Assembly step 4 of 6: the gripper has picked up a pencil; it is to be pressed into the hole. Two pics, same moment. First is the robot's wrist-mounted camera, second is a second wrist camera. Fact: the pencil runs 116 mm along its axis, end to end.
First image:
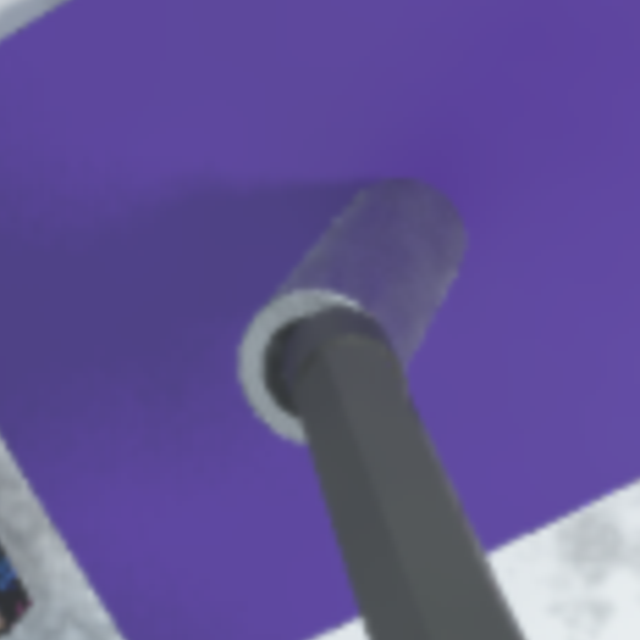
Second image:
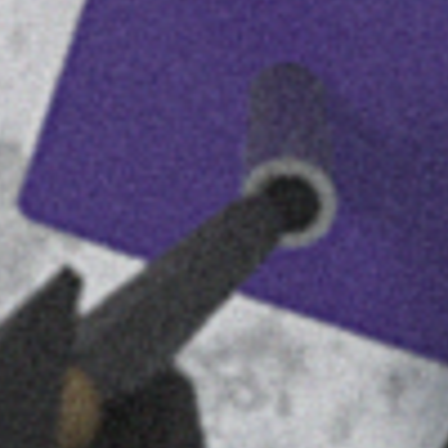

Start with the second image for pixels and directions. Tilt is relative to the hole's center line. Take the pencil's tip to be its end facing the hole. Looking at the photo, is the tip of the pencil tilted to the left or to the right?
To the right.

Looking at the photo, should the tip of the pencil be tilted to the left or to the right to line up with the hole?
To the left.

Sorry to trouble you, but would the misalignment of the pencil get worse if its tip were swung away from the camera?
Yes

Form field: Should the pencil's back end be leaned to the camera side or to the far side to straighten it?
The back end should be leaned 13° to the far side.

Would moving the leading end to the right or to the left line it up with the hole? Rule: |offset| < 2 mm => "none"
Right

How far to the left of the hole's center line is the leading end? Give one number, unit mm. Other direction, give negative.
6
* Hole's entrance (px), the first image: (315,369)
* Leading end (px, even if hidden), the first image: (337,357)
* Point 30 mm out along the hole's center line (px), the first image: (250,468)
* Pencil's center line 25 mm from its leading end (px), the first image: (370,443)
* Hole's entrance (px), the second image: (288,205)
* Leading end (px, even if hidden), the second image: (253,225)
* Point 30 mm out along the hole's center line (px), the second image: (290,285)
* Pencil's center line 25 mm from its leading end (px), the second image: (219,256)
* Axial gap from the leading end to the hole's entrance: 9 mm
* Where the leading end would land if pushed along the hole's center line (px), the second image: (254,202)
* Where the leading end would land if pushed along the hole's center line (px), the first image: (354,331)

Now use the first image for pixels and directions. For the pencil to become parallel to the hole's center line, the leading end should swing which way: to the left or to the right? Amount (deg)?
17° right

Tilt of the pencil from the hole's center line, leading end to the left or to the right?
Left
